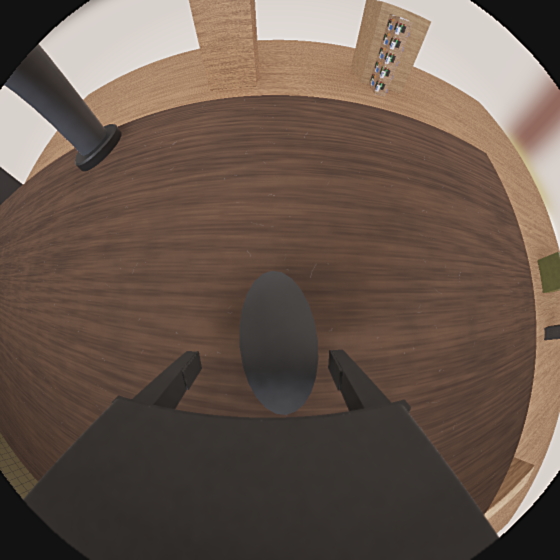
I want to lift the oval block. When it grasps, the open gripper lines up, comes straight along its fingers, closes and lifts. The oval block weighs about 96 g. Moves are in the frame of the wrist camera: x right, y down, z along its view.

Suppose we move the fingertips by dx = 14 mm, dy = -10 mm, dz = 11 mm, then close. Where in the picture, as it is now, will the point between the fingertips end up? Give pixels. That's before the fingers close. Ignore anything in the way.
(287, 341)

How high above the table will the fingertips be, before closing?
20 mm

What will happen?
It's held firmly, and lifts cleanly.

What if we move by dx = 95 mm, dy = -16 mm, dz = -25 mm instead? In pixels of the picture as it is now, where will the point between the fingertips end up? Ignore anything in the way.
(434, 337)
